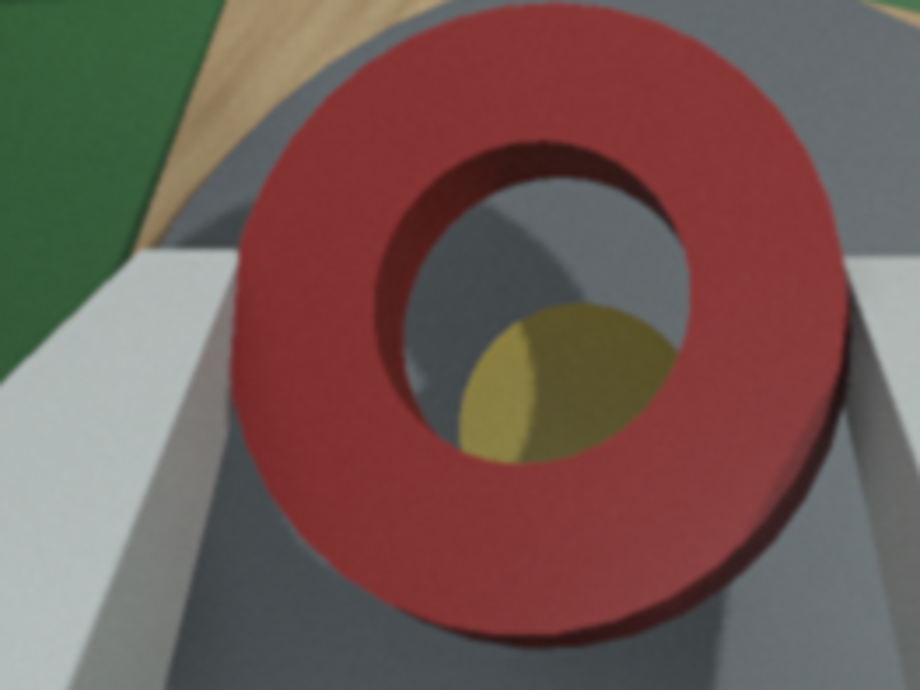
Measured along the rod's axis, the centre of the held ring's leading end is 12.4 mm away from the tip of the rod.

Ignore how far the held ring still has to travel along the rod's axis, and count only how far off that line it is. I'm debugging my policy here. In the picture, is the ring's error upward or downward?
Upward
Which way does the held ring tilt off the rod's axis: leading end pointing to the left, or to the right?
Right
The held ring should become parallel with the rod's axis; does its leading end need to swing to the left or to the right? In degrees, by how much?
Left, 10°
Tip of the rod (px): (582,426)
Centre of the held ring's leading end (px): (552,327)
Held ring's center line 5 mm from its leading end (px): (541,312)
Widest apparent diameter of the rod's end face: 252 px
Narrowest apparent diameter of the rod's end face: 243 px
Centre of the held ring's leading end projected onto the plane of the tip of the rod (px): (551,364)
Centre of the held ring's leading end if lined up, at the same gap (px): (585,393)
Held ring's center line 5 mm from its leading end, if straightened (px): (553,311)
